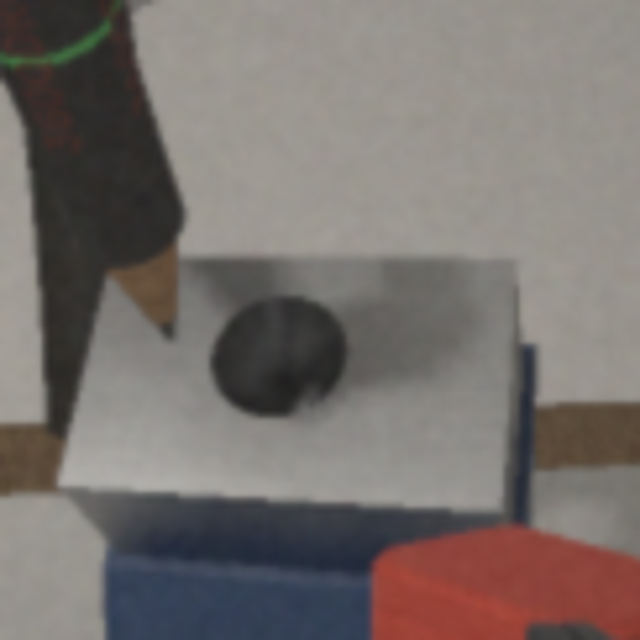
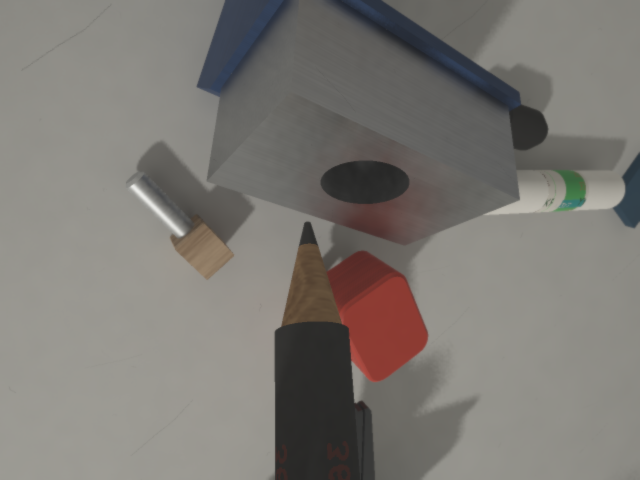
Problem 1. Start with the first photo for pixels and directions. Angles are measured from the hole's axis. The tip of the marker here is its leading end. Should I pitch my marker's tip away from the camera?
Yes.
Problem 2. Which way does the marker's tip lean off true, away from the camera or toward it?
Toward
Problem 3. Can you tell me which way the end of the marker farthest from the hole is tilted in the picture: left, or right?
Right
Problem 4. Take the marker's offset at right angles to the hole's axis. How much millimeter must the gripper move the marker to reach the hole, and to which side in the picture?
15.5 mm to the right
